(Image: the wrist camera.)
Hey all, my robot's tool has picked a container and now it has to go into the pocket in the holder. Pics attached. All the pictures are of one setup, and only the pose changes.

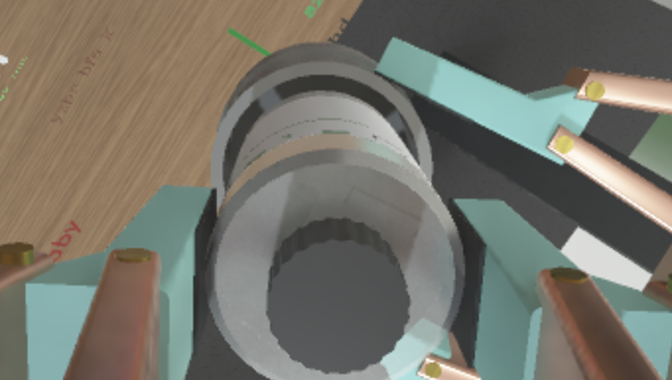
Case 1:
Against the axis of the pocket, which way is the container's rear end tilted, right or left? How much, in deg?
0°
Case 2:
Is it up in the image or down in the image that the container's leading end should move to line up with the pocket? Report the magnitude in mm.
0.0 mm
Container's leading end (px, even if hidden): x=321, y=173
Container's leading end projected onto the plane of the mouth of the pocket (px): x=321, y=173

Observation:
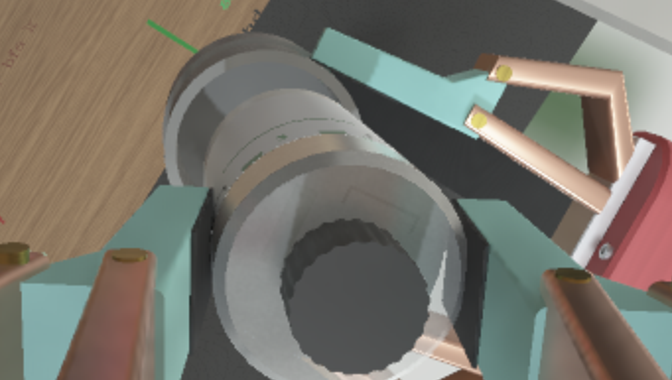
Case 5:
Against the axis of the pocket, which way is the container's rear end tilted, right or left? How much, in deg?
0°
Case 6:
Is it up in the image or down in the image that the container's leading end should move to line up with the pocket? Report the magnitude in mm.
0.2 mm up
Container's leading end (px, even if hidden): x=287, y=171
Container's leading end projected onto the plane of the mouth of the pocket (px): x=278, y=152

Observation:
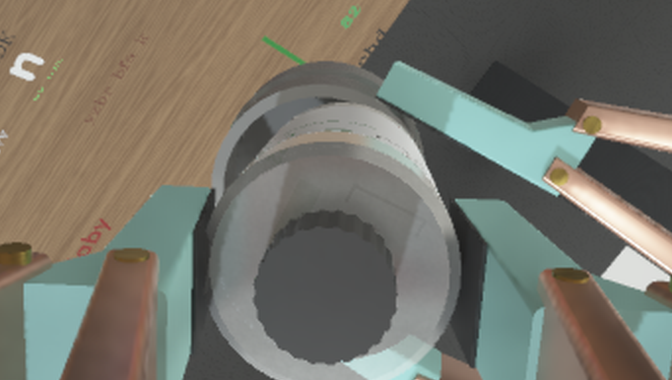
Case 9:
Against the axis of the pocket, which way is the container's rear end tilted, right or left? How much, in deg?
1° left
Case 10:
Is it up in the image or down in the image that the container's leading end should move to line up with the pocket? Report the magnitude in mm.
3.1 mm down
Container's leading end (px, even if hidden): x=342, y=185
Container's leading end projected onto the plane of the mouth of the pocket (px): x=342, y=182

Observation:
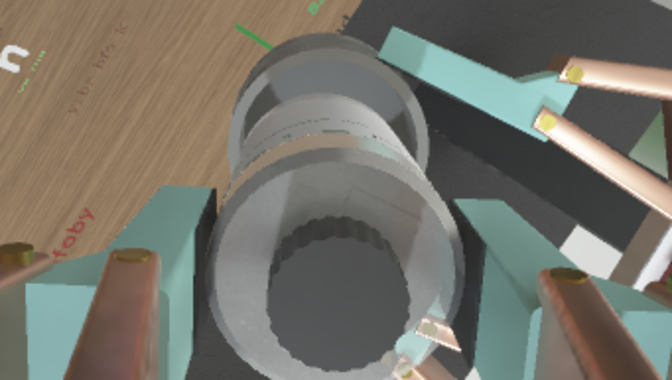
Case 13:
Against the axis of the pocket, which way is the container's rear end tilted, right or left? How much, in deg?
0°
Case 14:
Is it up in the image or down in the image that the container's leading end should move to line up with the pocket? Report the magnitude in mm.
2.3 mm up
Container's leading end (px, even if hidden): x=320, y=175
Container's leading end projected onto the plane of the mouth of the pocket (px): x=318, y=157

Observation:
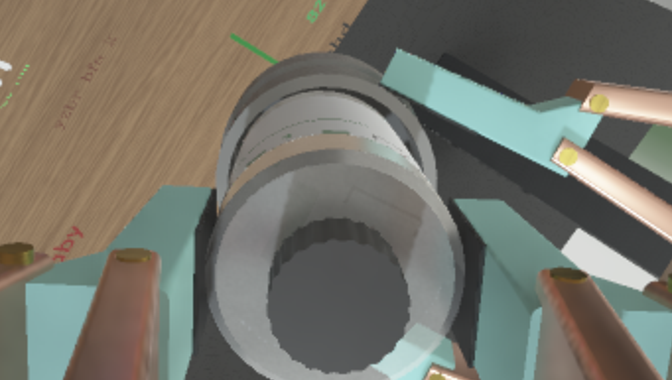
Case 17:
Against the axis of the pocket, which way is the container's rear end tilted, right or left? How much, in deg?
0°
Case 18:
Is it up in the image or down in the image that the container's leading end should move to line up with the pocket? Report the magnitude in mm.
3.2 mm down
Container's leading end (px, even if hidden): x=320, y=173
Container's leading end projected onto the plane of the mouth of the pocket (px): x=320, y=173

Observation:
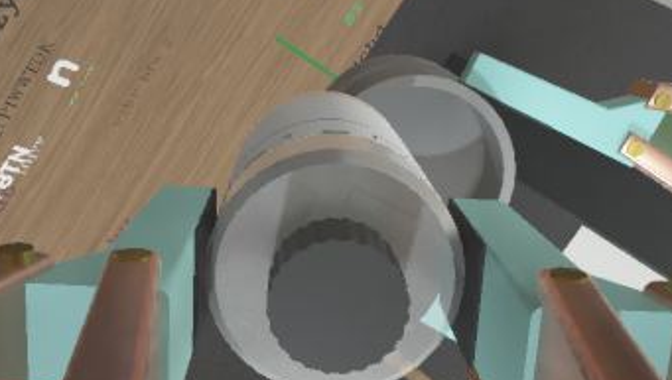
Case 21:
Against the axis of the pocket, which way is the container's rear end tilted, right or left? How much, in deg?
0°
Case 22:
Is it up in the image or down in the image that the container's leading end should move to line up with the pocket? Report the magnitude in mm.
5.9 mm down
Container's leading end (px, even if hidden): x=321, y=173
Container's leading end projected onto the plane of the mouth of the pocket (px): x=318, y=154

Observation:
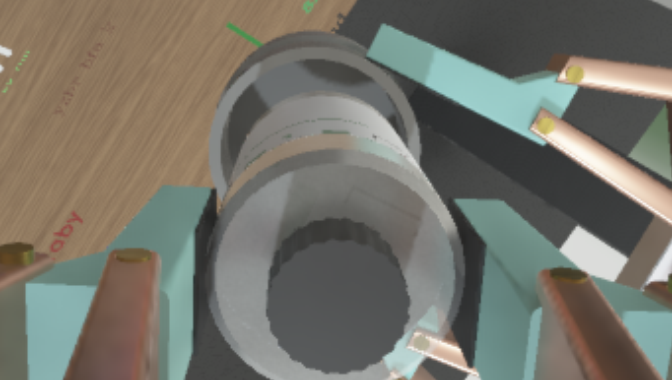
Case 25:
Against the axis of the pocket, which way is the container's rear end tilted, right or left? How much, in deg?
0°
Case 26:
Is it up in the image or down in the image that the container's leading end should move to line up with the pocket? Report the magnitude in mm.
2.9 mm up
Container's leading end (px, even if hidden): x=321, y=173
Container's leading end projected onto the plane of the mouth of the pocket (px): x=320, y=164

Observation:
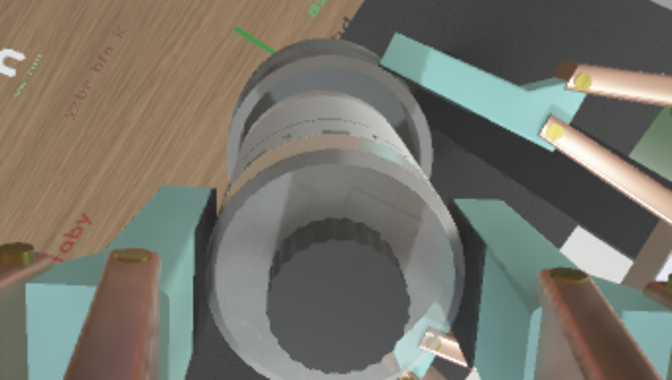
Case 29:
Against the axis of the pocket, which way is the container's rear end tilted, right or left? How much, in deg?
0°
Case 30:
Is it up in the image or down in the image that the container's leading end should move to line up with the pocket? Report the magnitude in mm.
0.2 mm up
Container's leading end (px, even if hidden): x=321, y=173
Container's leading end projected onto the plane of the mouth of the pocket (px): x=319, y=159
